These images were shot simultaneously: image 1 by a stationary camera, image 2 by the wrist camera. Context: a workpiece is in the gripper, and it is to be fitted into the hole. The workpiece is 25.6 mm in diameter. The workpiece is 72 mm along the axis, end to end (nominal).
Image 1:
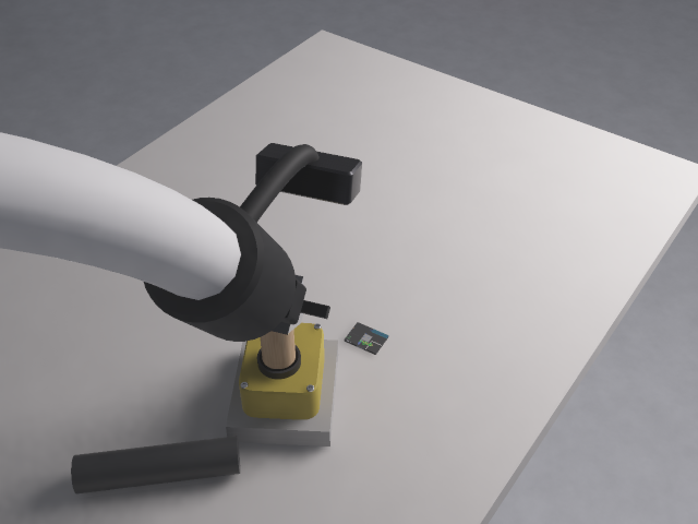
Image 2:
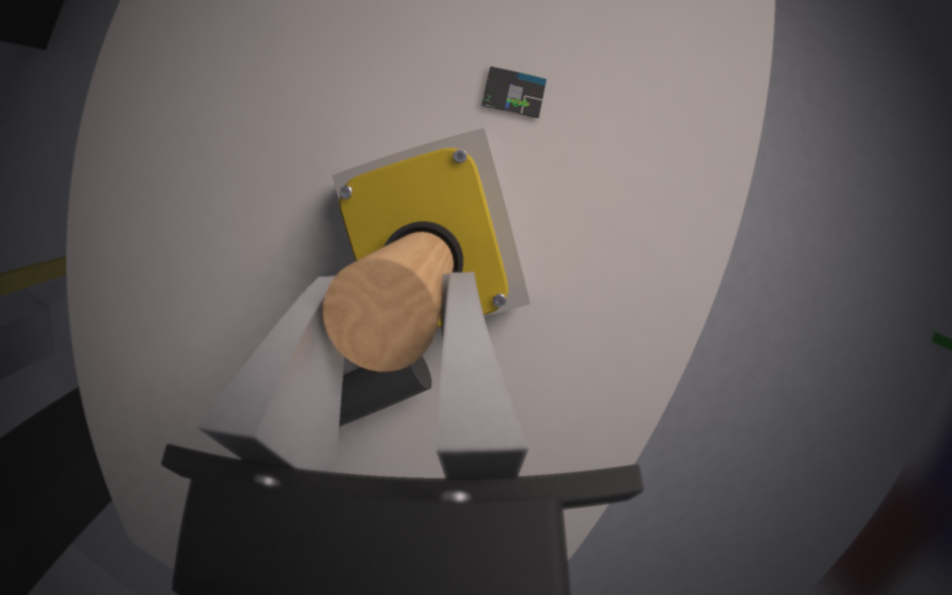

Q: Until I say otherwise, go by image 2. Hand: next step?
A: It's lined up and straight, so guide it straight in.
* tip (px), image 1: x=278, y=356
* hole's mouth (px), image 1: x=278, y=356
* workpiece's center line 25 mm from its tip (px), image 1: x=276, y=334
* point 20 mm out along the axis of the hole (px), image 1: x=277, y=339
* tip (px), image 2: x=421, y=264
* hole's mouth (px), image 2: x=421, y=263
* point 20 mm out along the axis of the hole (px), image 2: x=413, y=273
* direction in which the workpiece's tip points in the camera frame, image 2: [-0.01, -0.24, 0.97]
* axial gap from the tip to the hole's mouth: 0 mm
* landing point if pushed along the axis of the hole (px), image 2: x=421, y=264
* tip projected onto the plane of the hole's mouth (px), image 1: x=278, y=356
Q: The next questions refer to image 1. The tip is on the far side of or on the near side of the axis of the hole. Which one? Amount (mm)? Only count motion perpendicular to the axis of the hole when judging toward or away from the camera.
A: 0 mm
